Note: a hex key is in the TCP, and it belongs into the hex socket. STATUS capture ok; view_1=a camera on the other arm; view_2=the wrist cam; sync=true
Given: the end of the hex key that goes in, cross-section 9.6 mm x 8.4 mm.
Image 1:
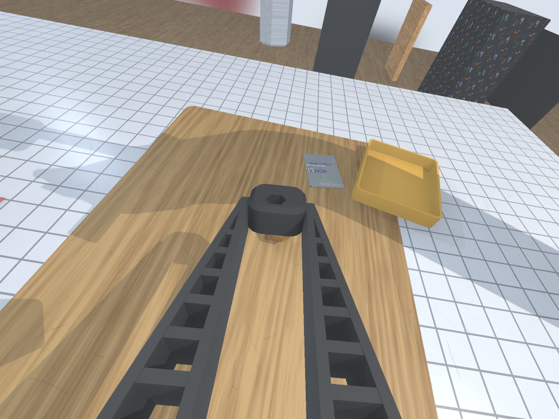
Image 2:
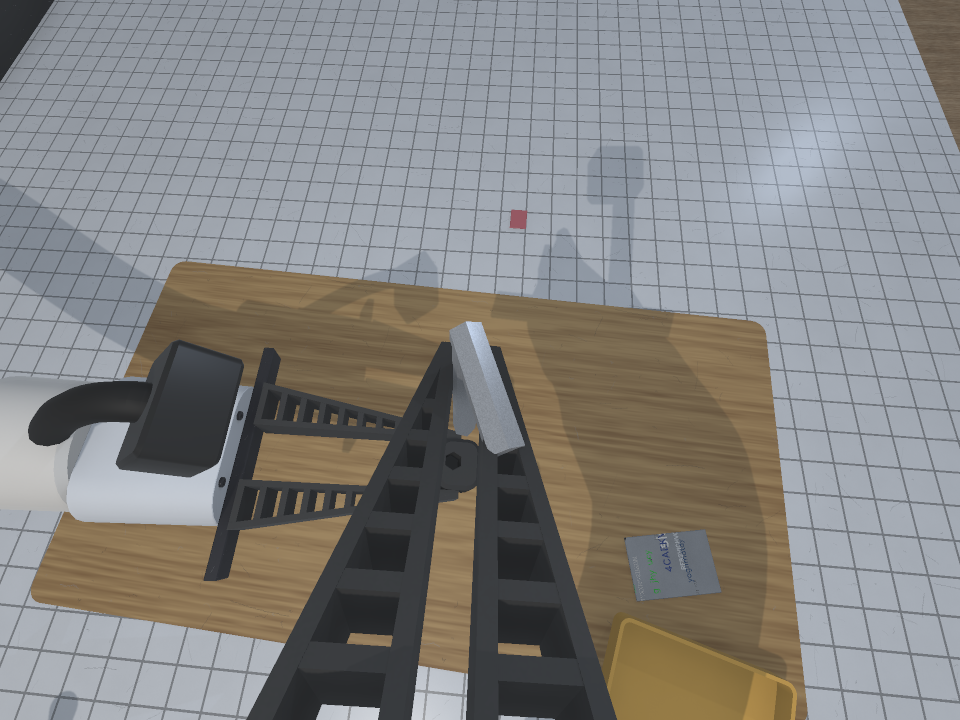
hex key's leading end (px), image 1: (274, 43)
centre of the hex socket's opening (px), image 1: (275, 198)
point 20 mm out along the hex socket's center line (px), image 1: (279, 160)
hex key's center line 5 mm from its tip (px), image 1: (275, 23)
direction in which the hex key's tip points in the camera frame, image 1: [-0.07, 0.69, 0.72]
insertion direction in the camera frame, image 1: [-0.08, 0.80, 0.59]
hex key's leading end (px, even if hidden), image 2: (463, 426)
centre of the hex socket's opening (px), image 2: (453, 460)
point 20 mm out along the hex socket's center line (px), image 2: (459, 454)
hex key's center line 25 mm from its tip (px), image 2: (465, 409)
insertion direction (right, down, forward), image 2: [-0.23, 0.37, 0.90]
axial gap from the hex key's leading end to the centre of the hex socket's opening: 0.0613 m
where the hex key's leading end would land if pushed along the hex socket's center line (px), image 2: (443, 451)
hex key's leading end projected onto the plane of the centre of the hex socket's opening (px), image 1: (265, 204)
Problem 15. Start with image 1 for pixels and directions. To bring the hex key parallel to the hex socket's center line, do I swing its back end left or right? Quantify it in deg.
0°
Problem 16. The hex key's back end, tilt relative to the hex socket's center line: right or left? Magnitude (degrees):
0°
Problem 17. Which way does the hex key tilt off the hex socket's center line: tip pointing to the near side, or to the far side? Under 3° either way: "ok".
far side
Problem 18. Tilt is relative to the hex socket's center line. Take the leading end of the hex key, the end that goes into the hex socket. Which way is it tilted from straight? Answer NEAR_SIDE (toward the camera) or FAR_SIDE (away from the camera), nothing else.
FAR_SIDE
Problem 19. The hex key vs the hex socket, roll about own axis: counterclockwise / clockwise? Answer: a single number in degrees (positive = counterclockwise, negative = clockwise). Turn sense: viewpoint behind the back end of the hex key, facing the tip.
20
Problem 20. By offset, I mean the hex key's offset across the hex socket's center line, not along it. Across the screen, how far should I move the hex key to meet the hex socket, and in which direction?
4.7 mm to the right
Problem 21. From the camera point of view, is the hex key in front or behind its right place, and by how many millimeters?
In front, 5.9 mm
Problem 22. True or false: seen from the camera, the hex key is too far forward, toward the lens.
True
